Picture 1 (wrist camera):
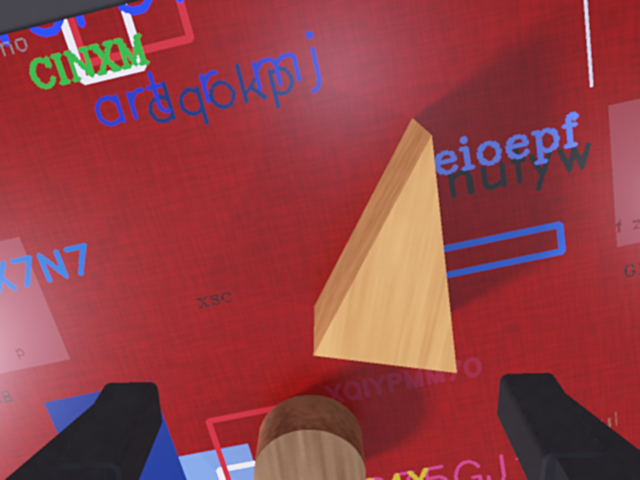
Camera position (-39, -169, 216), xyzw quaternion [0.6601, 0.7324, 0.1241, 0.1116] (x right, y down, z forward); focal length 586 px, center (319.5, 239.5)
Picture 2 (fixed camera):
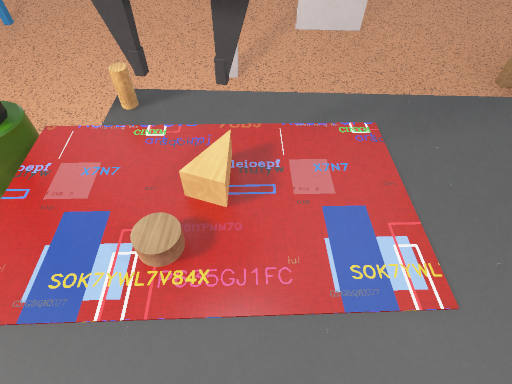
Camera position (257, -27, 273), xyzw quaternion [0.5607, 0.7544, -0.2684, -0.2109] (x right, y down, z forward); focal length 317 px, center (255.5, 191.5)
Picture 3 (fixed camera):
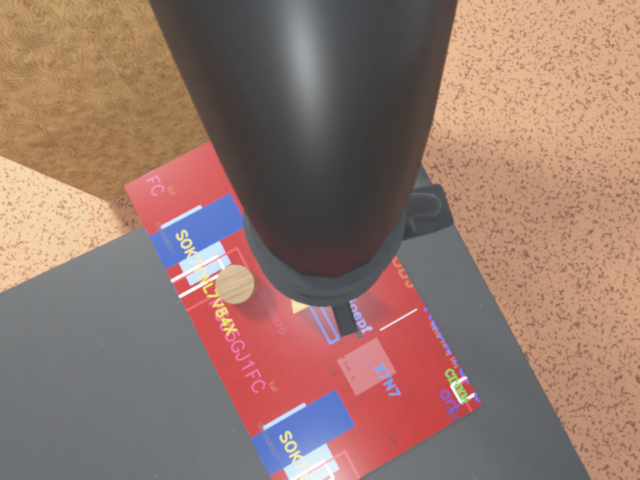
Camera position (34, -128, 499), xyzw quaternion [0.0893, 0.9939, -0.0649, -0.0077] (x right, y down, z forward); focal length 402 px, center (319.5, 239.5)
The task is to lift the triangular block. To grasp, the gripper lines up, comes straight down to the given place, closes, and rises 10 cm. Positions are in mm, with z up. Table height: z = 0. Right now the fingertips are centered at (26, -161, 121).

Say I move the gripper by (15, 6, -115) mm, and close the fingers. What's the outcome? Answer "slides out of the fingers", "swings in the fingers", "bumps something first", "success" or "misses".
bumps something first

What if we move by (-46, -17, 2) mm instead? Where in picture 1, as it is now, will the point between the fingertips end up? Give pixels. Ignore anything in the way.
(254, 153)

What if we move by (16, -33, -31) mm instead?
(185, 368)

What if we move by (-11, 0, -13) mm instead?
(333, 318)
